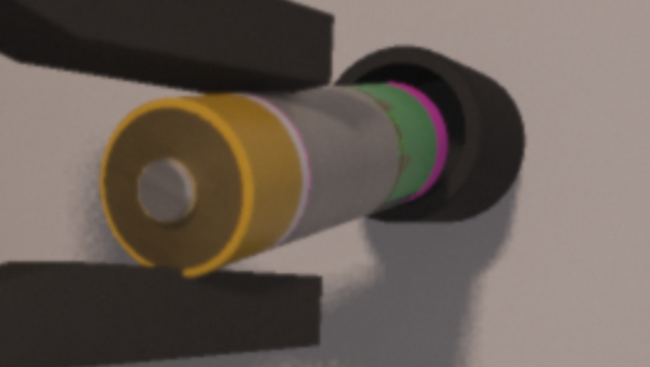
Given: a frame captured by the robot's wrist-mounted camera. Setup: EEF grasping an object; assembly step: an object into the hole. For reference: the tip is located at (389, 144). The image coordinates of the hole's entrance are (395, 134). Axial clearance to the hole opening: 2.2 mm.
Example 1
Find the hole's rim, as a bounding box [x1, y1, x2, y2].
[330, 62, 465, 205]
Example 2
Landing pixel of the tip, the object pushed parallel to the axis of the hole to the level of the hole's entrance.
(395, 145)
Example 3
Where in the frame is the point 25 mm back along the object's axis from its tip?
(302, 162)
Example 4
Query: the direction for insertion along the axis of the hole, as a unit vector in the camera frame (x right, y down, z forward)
[0.49, -0.07, 0.87]
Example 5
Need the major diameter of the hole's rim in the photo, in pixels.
145
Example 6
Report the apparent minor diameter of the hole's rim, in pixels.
133
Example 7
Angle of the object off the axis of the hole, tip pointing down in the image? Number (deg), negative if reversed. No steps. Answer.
-8
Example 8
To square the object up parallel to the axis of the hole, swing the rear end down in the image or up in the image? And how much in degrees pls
8° up
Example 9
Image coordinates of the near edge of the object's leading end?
(447, 155)
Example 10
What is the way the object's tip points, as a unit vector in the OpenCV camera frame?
[0.49, -0.20, 0.85]
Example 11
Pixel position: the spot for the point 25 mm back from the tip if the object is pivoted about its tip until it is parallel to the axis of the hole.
(301, 127)
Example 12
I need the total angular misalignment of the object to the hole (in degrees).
8
